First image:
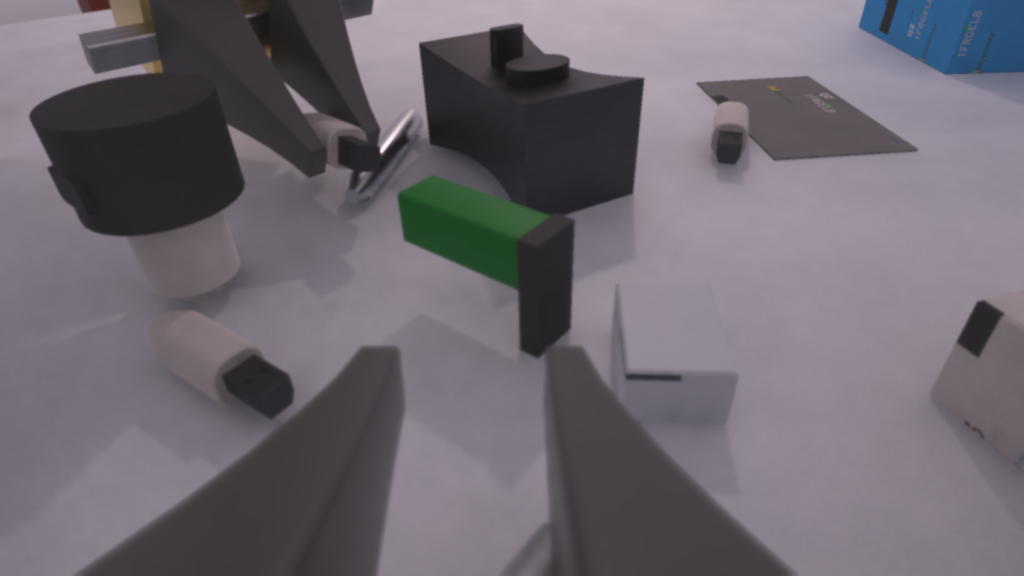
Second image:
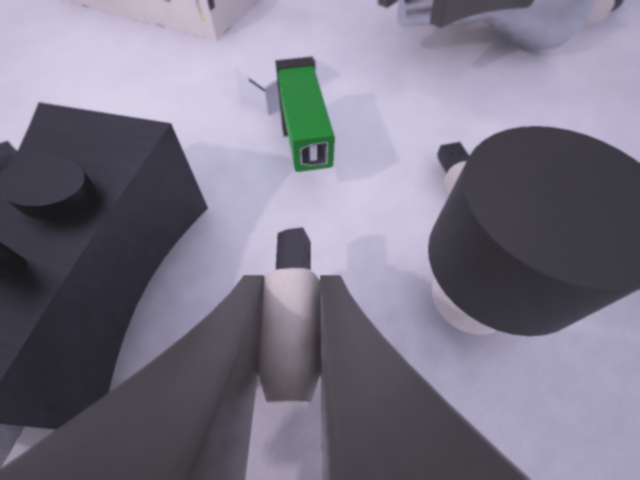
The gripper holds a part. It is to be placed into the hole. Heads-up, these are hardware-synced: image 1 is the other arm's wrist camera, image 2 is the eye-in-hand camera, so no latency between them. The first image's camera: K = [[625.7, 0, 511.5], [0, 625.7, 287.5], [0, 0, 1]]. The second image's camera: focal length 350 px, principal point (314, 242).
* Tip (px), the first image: (369, 158)
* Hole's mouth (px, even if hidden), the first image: (419, 208)
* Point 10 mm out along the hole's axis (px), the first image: (391, 197)
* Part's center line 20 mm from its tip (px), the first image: (335, 142)
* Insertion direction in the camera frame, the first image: [0.79, 0.34, -0.51]
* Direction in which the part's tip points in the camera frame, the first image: [0.67, 0.37, -0.65]
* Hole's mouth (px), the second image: (314, 154)
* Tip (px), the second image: (293, 235)
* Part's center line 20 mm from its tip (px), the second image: (291, 309)
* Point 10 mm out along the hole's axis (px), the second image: (319, 178)
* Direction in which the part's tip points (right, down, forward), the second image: [0.00, -0.88, 0.47]
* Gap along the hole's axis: 30 mm
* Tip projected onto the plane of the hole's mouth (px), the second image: (280, 155)
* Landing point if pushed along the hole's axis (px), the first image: (447, 186)
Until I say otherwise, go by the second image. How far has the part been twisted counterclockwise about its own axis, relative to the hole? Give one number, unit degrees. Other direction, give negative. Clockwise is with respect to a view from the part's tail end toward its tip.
14
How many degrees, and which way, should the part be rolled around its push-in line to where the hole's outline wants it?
14° clockwise.
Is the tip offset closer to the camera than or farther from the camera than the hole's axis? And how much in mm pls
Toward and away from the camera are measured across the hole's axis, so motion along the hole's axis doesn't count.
3 mm closer
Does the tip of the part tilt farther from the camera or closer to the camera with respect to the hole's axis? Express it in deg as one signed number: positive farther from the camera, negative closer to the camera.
-3
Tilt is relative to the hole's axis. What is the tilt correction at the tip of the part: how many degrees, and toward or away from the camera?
3° away from the camera
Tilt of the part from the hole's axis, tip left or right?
Right
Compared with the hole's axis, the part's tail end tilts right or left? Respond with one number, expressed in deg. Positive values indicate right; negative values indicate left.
-10
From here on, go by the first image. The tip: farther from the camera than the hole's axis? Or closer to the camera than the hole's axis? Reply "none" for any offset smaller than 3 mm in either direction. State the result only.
Farther
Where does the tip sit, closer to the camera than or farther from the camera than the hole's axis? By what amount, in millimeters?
8 mm farther
